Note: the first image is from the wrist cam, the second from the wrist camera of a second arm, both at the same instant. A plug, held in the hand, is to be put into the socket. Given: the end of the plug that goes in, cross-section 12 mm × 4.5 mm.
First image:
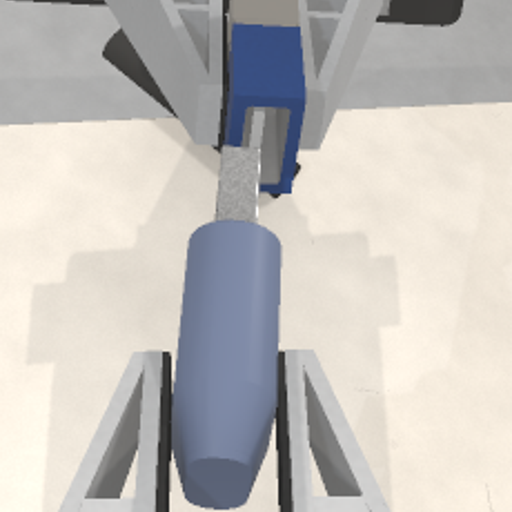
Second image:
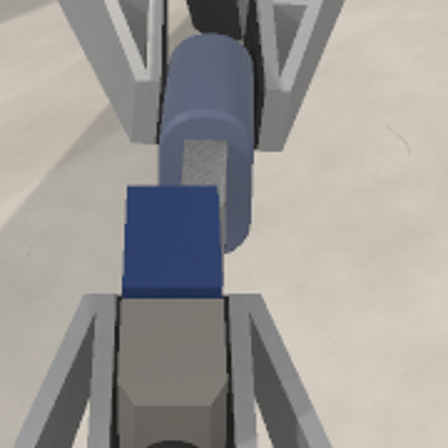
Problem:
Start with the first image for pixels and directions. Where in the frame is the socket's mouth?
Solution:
(263, 146)
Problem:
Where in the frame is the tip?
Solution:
(238, 177)
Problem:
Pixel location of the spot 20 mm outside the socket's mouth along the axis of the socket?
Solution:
(268, 282)
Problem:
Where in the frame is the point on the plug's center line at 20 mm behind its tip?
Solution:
(227, 330)
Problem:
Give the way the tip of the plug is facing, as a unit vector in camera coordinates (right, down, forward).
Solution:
[0.05, -0.68, 0.73]
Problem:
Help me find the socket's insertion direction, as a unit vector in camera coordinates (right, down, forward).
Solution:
[-0.01, -0.60, 0.80]
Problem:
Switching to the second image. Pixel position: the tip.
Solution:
(201, 256)
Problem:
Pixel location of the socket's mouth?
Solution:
(172, 252)
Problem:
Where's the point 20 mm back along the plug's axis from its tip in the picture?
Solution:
(207, 147)
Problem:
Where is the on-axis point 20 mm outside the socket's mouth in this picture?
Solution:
(172, 124)
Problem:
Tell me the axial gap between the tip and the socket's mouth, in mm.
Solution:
3
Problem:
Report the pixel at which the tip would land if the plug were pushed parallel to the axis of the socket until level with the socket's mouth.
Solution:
(201, 275)
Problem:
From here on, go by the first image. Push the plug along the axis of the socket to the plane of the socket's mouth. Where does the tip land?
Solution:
(237, 161)
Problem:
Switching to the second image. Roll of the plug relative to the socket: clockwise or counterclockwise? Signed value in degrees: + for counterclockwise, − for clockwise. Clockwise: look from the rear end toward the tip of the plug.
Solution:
1
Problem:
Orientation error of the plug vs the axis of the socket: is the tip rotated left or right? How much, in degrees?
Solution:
3° left
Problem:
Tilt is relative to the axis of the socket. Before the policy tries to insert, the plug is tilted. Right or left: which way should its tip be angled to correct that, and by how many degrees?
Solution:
Right, 3 degrees
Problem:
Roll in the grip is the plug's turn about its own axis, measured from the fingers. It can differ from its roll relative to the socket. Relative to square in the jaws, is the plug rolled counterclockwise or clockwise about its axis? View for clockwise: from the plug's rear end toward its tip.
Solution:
clockwise
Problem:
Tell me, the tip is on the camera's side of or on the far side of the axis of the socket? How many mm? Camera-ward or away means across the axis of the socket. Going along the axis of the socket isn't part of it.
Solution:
3 mm to the far side
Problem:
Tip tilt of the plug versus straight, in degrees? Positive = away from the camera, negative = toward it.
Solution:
-6°
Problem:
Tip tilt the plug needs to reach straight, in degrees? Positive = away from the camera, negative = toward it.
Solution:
+6°
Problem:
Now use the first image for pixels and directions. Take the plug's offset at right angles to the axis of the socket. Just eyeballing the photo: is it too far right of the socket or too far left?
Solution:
It's too far left.
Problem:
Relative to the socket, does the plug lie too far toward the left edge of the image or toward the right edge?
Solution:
It lies too far toward the left edge.
